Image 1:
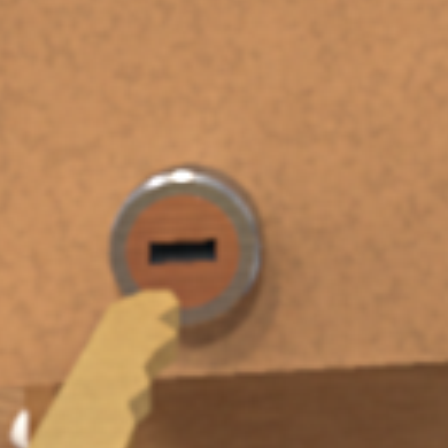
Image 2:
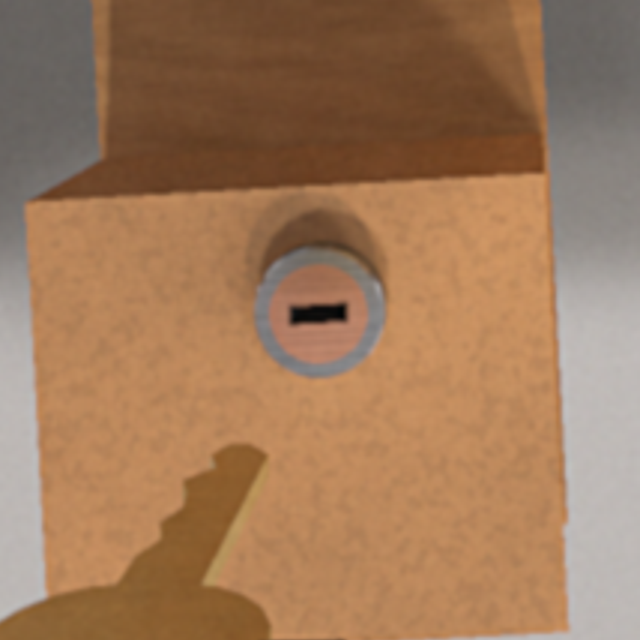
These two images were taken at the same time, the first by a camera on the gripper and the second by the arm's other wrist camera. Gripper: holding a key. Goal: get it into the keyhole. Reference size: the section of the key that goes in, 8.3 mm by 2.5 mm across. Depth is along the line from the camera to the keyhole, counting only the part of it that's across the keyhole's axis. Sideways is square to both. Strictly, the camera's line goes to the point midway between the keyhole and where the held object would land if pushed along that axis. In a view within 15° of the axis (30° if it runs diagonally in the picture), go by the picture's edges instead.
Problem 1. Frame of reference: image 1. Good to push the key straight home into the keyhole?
Not yet. Turn the key 3° anticlockwise, as seen from its tail end. Shift the key 8 mm away from the viewer. Then slide it straight in.
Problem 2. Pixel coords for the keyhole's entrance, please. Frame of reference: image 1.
x=182, y=251
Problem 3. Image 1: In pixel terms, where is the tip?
x=158, y=302
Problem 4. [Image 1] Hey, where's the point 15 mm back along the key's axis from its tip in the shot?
x=121, y=374
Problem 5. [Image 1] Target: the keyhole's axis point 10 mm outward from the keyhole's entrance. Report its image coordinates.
x=163, y=286
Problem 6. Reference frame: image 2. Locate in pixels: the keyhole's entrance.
x=318, y=313
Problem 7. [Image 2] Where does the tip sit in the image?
x=240, y=454
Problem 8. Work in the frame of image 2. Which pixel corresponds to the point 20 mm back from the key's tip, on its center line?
x=192, y=538
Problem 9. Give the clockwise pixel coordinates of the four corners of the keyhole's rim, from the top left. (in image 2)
x=288, y=305, x=347, y=301, x=349, y=322, x=289, y=325
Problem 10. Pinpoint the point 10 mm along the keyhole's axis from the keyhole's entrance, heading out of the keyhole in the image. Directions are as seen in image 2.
x=305, y=337
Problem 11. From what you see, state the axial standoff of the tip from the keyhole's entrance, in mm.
30 mm
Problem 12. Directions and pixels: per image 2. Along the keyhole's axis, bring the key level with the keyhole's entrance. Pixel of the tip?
x=289, y=363
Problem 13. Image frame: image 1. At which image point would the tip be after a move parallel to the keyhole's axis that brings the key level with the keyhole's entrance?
x=216, y=194
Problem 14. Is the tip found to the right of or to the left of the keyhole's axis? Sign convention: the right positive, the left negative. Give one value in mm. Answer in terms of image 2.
0
